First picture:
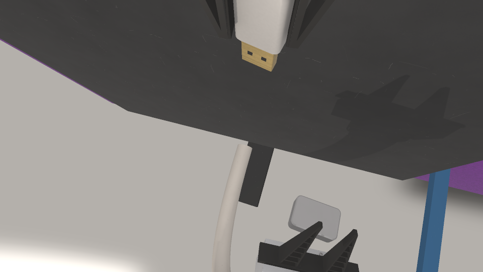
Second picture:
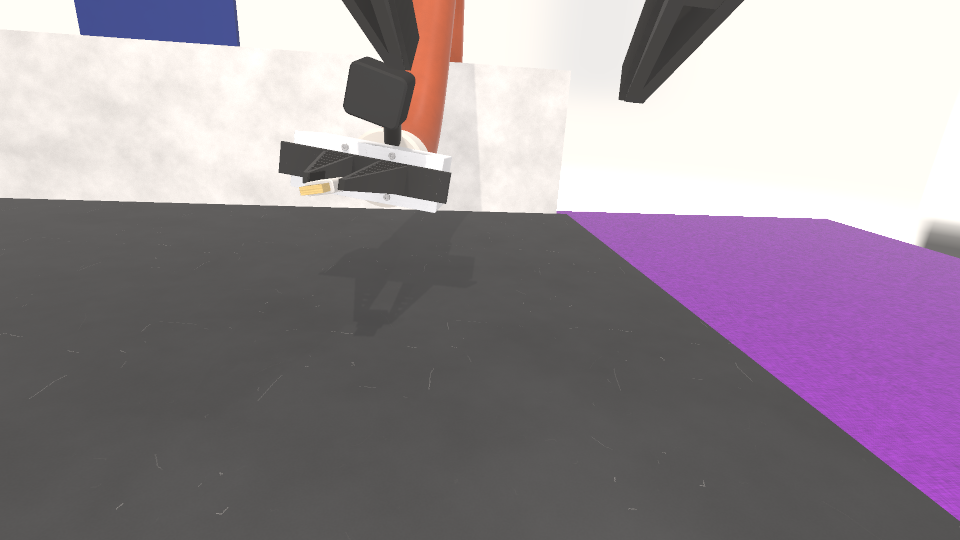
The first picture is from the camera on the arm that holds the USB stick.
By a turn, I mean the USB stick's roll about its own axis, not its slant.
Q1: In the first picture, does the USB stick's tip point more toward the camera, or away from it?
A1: Away
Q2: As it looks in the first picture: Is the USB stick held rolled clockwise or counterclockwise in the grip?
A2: Clockwise
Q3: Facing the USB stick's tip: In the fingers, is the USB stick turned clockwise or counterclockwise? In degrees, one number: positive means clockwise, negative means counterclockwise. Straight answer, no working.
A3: -17
